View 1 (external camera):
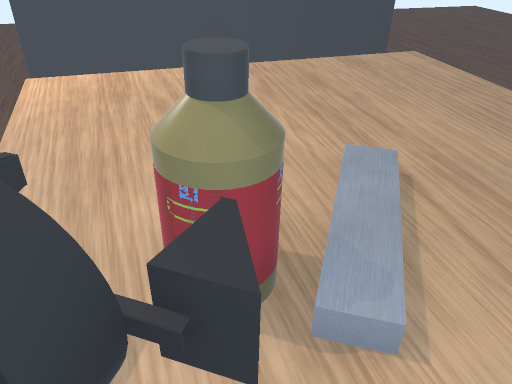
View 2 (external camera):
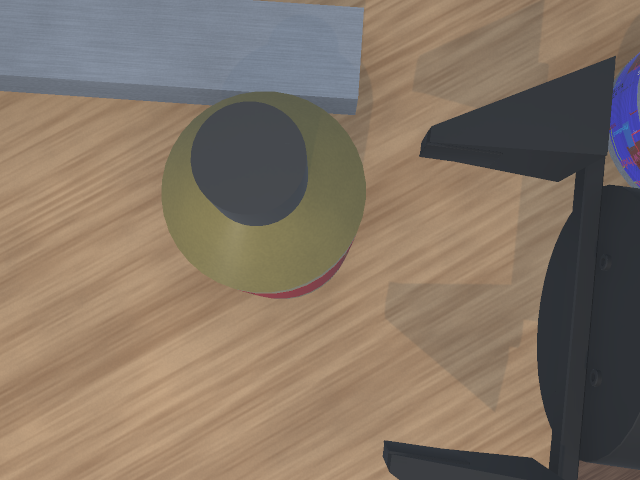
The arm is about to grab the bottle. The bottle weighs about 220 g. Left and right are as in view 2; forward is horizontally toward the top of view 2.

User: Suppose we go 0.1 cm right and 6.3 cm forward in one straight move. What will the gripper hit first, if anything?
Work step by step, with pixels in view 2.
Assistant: Path of the gripper's tip: [405, 293] to [405, 101]
Height above the table: 8.1 cm to 8.1 cm
Nothing is in the way.
Answer: Nothing
